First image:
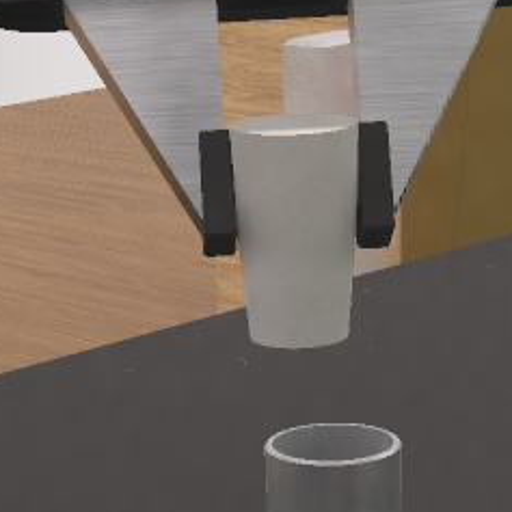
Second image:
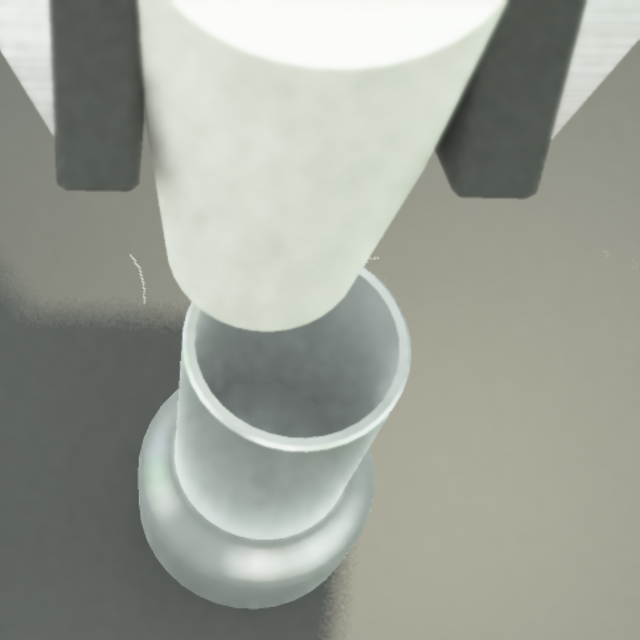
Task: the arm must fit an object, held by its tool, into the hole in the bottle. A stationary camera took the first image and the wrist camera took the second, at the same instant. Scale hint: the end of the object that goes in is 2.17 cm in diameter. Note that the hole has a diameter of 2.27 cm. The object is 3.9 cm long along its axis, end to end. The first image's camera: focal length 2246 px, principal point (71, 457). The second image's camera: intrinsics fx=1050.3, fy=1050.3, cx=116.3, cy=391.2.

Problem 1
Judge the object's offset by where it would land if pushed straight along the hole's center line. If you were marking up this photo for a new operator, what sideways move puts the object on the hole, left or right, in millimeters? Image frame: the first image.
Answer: Right, 5.8 mm
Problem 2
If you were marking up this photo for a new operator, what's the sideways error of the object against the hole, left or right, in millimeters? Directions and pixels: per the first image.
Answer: Left, 5.8 mm
